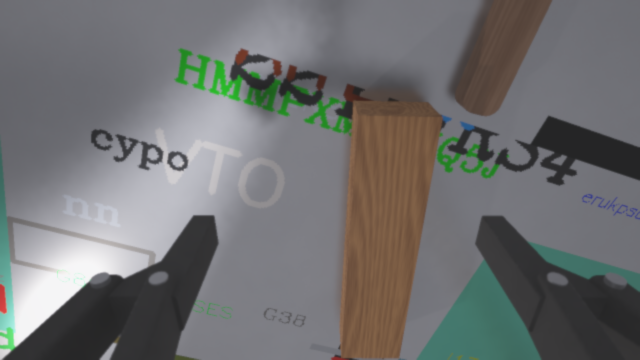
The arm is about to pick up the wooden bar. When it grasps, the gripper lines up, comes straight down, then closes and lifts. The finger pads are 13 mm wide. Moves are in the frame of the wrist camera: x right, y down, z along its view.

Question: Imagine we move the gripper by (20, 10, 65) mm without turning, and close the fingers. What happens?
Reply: It's held firmly, and lifts cleanly.

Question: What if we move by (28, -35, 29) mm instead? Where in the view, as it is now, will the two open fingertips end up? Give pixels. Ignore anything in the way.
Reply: (300, 140) and (513, 141)

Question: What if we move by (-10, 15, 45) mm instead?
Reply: (222, 249) and (415, 249)
